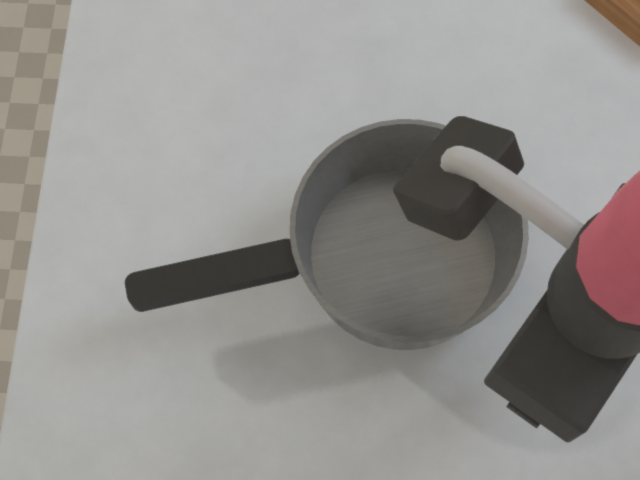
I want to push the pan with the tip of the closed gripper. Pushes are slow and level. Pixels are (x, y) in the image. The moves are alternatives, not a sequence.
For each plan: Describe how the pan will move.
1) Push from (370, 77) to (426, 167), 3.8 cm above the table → It slides, and turns clockwise by about 15° (seen from above).
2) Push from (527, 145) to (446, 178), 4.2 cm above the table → It slides, and turns counterclockwise by about 10° (seen from above).
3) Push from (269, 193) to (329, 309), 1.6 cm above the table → It slides, and turns counterclockwise by about 30° (seen from above).
